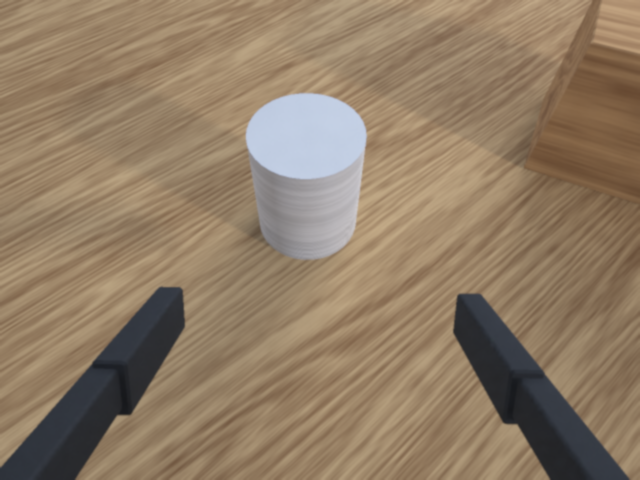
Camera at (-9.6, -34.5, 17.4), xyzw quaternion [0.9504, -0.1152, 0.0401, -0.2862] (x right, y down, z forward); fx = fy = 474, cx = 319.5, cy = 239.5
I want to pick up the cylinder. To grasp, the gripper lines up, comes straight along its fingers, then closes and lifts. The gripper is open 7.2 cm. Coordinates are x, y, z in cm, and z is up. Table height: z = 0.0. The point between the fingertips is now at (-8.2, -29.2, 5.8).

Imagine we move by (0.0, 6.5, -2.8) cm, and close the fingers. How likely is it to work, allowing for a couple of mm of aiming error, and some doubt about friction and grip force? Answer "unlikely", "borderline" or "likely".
borderline

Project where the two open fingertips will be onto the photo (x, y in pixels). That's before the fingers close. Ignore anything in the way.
(186, 192) and (371, 196)
